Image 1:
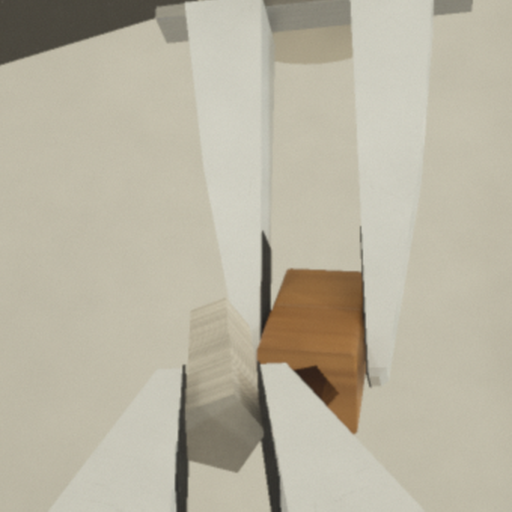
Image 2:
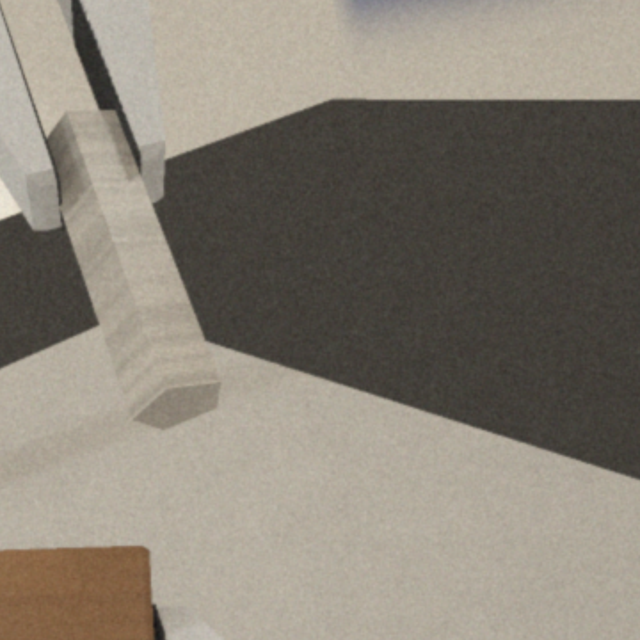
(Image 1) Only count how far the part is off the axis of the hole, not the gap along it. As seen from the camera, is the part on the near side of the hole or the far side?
near
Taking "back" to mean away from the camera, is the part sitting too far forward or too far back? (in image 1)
too far forward
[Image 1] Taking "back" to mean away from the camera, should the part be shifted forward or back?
back
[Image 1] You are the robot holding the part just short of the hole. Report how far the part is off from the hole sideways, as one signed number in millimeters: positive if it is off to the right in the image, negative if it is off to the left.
-25.5 mm
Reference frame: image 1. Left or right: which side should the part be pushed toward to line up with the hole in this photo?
right
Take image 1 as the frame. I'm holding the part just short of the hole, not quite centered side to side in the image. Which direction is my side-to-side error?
Leftward.
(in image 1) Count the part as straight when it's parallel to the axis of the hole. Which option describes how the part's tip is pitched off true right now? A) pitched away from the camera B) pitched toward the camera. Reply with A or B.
A
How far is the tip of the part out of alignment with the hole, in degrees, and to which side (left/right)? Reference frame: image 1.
11 degrees, left
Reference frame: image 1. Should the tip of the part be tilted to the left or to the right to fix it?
The tip should be tilted to the right.
